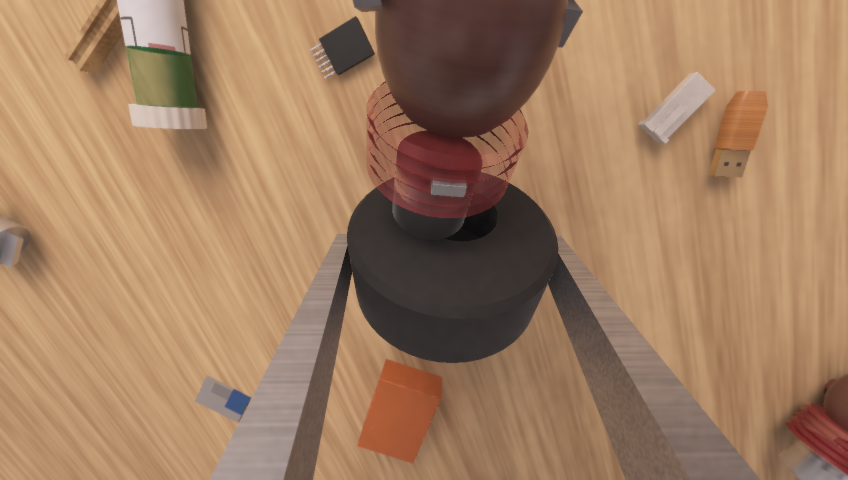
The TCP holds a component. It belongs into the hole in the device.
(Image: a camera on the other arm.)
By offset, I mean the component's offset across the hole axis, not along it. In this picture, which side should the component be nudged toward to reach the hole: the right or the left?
It should be nudged toward the right.

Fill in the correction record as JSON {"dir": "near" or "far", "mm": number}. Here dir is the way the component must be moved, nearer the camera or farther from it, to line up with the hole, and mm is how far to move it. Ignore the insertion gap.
{"dir": "far", "mm": 3.6}

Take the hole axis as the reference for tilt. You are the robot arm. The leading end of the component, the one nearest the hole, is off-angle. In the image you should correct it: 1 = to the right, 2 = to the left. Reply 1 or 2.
1

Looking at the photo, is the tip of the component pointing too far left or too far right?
It's pointing too far left.

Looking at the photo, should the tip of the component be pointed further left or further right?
It should be pointed further right.

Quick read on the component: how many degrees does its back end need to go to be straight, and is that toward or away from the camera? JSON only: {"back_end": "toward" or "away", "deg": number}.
{"back_end": "away", "deg": 4.8}

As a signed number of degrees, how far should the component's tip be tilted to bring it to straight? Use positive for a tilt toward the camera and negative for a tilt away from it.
+4.8°
